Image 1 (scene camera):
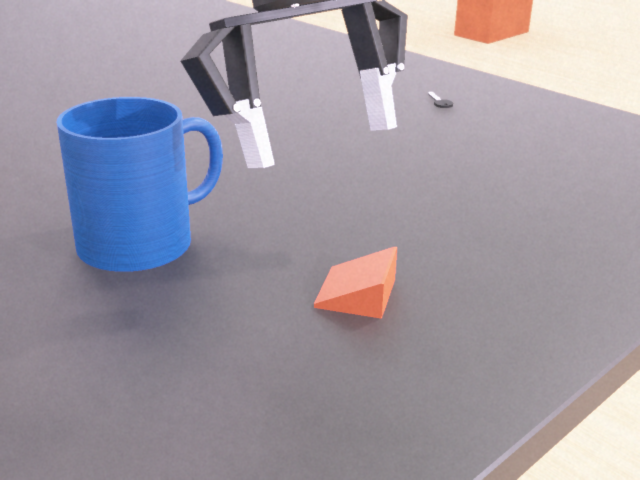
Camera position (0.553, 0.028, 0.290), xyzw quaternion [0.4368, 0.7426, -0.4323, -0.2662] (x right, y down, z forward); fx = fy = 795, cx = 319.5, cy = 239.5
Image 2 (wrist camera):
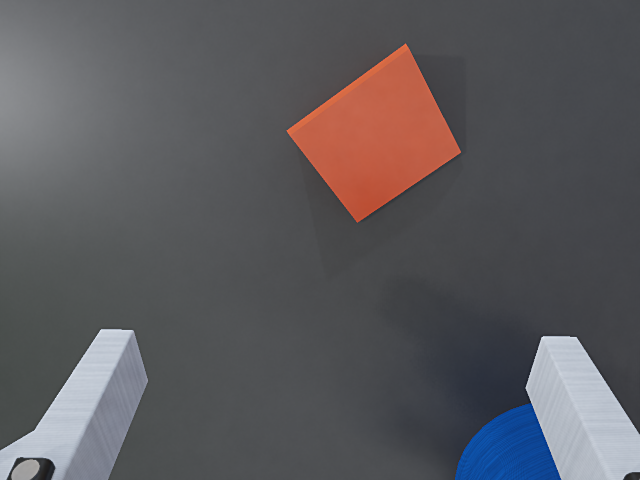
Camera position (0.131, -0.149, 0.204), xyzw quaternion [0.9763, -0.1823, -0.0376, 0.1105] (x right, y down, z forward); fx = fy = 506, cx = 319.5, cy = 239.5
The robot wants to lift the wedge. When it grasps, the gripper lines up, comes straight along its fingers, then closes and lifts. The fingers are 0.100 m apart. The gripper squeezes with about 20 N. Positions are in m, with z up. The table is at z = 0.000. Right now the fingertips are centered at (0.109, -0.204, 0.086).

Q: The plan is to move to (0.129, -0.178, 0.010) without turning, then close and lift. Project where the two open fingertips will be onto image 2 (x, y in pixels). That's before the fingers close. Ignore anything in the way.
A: (229, 193) and (490, 195)

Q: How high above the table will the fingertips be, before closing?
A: 0.010 m

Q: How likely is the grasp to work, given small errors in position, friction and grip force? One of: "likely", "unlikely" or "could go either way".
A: unlikely
